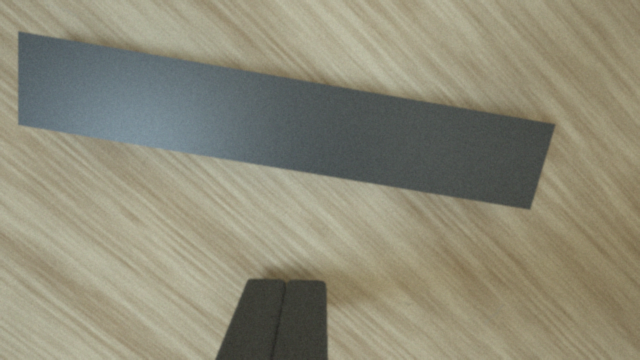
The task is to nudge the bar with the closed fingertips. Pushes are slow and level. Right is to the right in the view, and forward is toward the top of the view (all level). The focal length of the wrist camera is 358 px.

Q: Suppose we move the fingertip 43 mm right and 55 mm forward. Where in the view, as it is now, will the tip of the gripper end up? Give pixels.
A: [425, 133]

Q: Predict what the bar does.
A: It slides, and turns counterclockwise by about 15° (seen from above).

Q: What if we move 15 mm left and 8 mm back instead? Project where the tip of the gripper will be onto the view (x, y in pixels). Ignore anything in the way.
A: [242, 319]

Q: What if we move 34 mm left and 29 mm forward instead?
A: [178, 214]

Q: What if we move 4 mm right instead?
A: [300, 298]
